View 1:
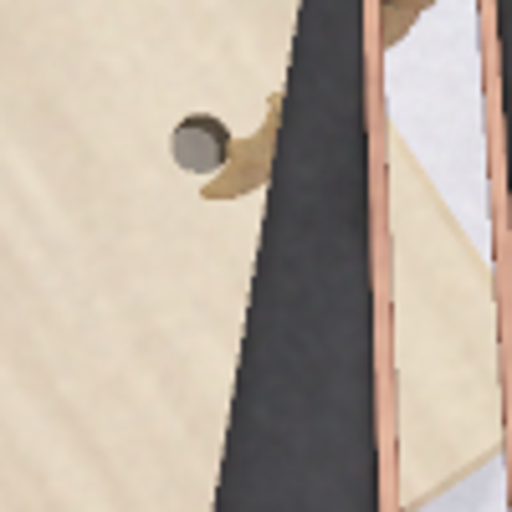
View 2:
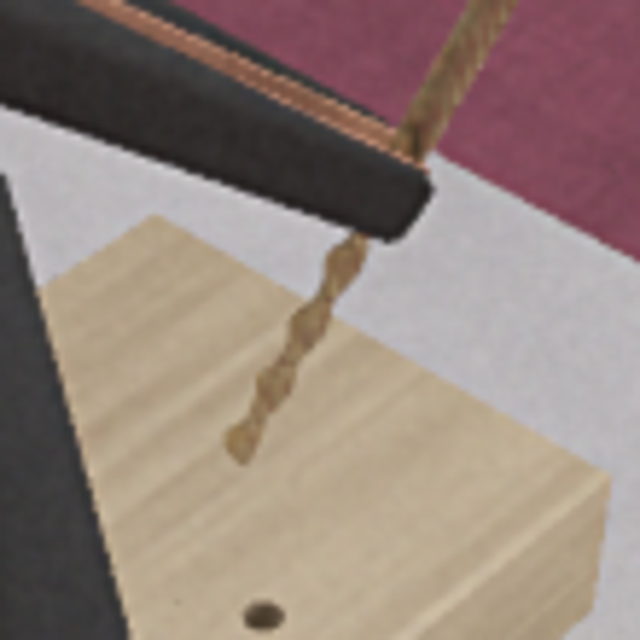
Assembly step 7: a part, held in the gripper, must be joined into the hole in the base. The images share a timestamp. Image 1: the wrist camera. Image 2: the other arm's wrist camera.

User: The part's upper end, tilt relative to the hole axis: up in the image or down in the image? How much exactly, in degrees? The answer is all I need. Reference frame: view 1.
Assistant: Up, 15°
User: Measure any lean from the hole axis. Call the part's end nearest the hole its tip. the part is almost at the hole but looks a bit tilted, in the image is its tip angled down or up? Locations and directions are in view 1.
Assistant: its tip is angled down.
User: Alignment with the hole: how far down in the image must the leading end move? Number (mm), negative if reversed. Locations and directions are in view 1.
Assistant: -3.5
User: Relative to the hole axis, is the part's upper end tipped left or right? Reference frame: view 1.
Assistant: Right
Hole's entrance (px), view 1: [200, 143]
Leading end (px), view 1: [224, 186]
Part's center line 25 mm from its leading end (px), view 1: [359, 38]
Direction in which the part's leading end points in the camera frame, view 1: [-0.43, 0.32, 0.84]
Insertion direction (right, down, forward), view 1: [-0.23, 0.06, 0.97]
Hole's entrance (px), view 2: [263, 615]
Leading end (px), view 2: [234, 451]
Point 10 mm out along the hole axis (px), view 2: [267, 533]
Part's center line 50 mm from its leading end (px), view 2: [465, 51]
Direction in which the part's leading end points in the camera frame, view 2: [-0.35, 0.62, 0.70]
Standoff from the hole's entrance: 20.7 mm
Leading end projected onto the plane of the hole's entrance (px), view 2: [226, 624]
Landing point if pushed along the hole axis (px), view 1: [206, 198]
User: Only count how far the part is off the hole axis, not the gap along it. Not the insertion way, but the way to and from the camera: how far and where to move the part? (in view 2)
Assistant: 1.4 mm farther from the camera
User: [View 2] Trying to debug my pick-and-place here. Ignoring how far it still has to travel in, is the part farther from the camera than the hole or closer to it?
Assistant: Closer
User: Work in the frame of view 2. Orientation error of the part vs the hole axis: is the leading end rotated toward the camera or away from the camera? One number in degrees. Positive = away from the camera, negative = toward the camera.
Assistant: 8
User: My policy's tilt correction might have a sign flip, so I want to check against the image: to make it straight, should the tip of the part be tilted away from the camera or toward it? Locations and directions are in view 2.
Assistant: The tip should be tilted toward the camera.
